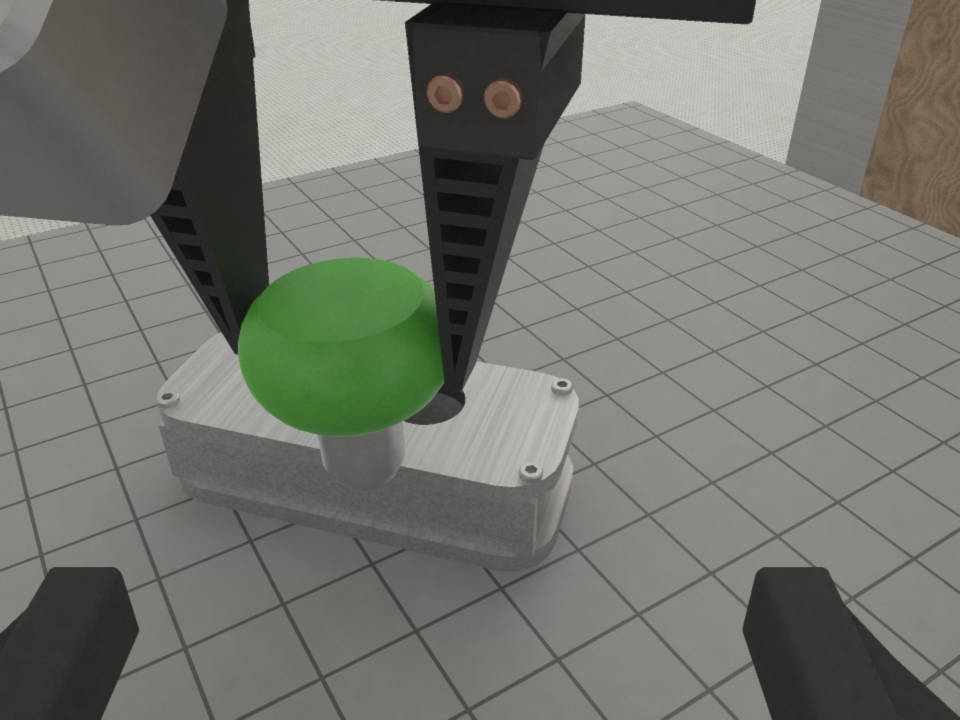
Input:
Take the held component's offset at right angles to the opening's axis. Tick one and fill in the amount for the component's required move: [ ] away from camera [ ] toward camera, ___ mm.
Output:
Away from camera, 28 mm
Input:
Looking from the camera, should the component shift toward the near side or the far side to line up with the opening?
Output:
Far side
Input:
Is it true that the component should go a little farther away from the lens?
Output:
Yes
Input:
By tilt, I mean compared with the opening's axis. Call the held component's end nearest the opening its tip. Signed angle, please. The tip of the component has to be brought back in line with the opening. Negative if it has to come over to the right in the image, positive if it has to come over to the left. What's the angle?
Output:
2°
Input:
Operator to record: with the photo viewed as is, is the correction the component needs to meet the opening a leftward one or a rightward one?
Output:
Rightward
